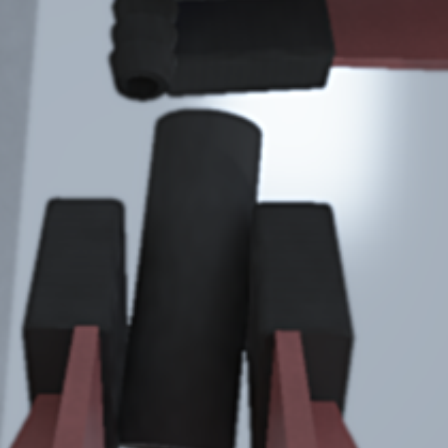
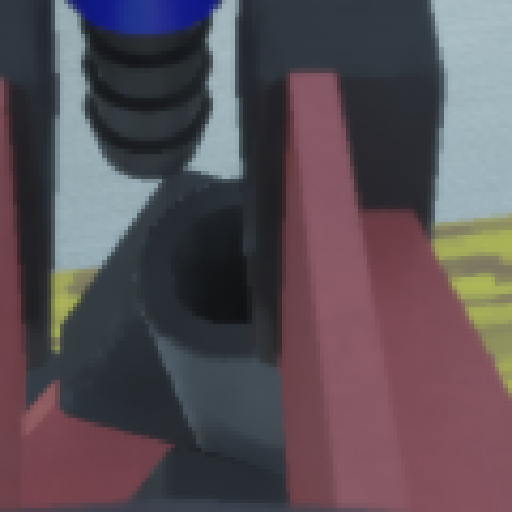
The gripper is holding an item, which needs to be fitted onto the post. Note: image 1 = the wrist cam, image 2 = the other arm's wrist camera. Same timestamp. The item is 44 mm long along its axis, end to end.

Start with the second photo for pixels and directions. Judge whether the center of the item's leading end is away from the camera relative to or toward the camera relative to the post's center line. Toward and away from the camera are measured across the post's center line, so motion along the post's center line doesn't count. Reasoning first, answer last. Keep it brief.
The second photo: leading end at (237, 263), post at (149, 141)
The first photo: leading end at (209, 128), post at (141, 86)
Let g be the gap along the axis, d the offset away from the second photo's camera, and s the offset to the right in the second photo
s ≈ 6.5 mm
In the second photo it looks 8.8 mm out along the axis: 0.64 g - 0.77 d + 0.02 s = 8.8
In the first photo it looks 5.4 mm out along the axis: 0.82 g + 0.03 d + 0.58 s = 5.4
Solving: g = 2.3 mm, d = -9.3 mm
=> toward
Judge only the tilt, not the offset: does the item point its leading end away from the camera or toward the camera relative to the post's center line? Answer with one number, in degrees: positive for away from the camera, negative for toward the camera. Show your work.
Leading end at (237, 263)
10 mm back along its center line: (262, 333)
If it were straight, that would be at (236, 345)
The difference has a component of 10.0 px away from the camera
At about 11.22 px/mm, that's 10.0 / 11.22 = 0.9 mm
Its back end leans asin(0.9 / 10) = 5° that way, so its leading end points toward the camera
=> -5
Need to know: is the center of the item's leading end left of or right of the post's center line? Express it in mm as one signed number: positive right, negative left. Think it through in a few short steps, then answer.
Leading end at (237, 263), post at (149, 141)
Gap along the axis ≈ 2.4 mm
Pushed straight on, it lands at (238, 243)
Its miss has a component of 88.5 px right
Scale that way ≈ 13.67 px/mm
Offset = 88.5 / 13.67 = 6.5 mm
=> 6.5
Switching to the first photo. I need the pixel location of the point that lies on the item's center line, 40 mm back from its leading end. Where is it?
(178, 419)
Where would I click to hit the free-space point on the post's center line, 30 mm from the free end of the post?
(132, 288)
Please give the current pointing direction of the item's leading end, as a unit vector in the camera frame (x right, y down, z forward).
[0.12, -0.94, 0.31]
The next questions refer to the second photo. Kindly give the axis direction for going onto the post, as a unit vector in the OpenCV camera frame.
[-0.03, -0.76, -0.65]
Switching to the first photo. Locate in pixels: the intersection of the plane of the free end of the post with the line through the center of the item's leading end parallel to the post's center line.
(209, 113)
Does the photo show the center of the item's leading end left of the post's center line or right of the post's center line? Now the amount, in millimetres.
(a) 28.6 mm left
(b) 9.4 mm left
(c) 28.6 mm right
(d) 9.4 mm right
d
